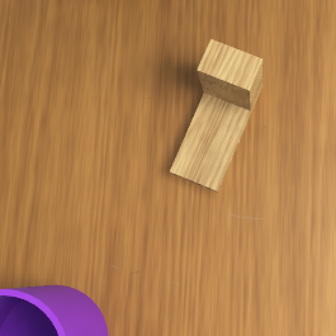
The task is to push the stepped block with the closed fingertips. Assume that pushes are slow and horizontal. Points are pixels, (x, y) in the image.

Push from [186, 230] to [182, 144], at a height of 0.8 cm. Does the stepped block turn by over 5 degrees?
Yes
